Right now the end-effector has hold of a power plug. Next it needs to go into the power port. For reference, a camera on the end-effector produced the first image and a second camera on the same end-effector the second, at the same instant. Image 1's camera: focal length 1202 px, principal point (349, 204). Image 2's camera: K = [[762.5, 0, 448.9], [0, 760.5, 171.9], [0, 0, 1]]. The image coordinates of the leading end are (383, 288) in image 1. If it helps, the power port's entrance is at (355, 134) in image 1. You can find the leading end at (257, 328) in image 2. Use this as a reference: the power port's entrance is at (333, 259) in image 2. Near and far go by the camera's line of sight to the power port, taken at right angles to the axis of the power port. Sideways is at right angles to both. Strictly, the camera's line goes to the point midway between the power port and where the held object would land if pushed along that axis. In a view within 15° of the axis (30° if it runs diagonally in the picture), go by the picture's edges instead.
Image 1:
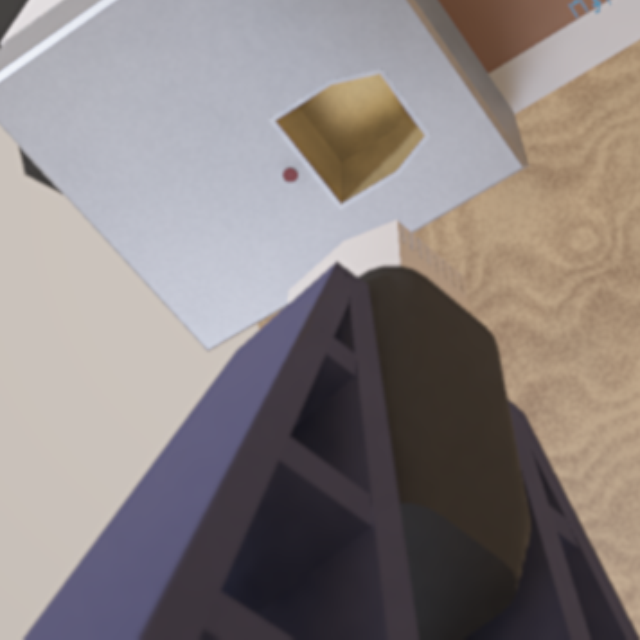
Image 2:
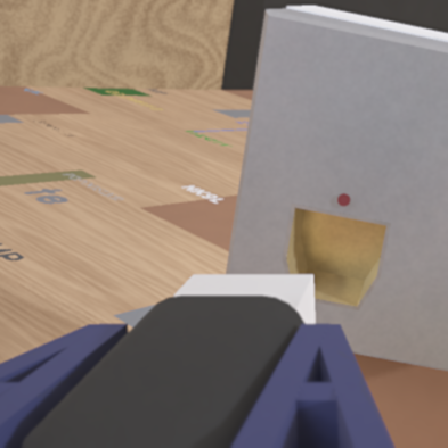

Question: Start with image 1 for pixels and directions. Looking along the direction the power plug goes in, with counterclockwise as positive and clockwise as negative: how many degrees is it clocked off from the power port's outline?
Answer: 12°
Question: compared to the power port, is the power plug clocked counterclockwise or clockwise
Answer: counterclockwise
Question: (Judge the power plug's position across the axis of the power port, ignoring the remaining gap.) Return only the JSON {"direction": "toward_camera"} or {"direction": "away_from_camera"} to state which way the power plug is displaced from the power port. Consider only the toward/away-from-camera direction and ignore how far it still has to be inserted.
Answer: {"direction": "away_from_camera"}
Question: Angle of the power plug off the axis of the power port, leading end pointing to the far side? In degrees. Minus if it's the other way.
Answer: 0
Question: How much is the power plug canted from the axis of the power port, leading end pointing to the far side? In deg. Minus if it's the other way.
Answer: 0
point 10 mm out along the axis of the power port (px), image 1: (355, 171)
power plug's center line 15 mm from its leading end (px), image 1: (387, 375)
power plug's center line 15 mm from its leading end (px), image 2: (220, 390)
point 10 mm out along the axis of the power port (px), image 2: (322, 281)
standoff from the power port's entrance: 29 mm
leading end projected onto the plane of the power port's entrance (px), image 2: (301, 253)
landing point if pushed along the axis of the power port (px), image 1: (377, 164)
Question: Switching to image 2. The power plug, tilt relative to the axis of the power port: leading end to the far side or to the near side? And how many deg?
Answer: 0°
